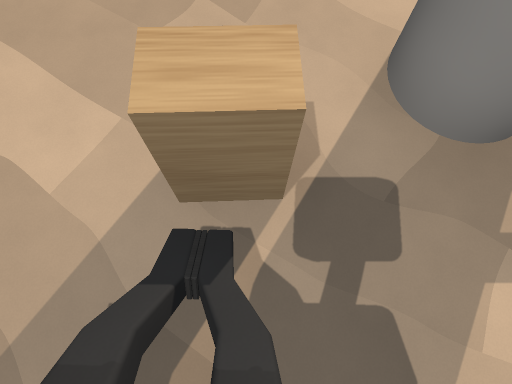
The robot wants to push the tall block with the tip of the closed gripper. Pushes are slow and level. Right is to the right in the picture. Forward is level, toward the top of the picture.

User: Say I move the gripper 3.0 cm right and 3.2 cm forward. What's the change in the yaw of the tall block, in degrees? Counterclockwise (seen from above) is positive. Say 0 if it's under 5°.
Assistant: 21

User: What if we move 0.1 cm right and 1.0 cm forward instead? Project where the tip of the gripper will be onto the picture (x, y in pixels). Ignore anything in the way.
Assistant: [207, 215]
